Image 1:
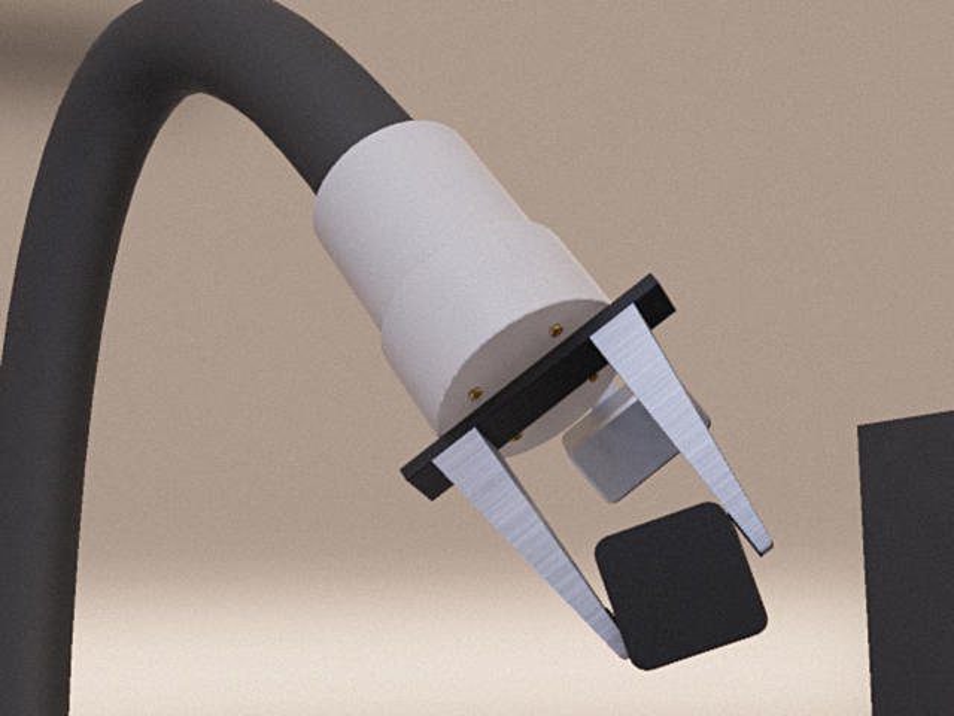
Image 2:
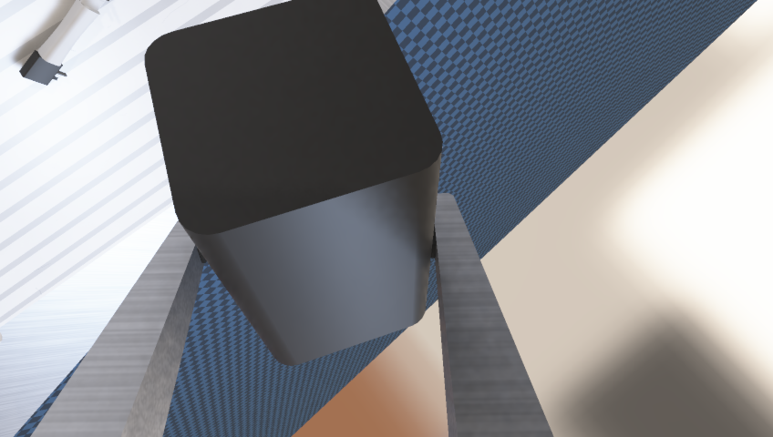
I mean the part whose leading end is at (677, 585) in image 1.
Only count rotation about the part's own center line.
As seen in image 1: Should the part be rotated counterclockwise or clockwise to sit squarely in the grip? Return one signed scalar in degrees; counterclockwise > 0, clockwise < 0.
18.3
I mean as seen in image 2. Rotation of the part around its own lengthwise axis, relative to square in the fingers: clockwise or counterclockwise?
counterclockwise
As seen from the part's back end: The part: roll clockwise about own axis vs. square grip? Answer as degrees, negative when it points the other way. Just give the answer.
-18.3
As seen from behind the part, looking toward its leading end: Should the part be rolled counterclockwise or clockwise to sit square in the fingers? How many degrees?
18.3 degrees clockwise
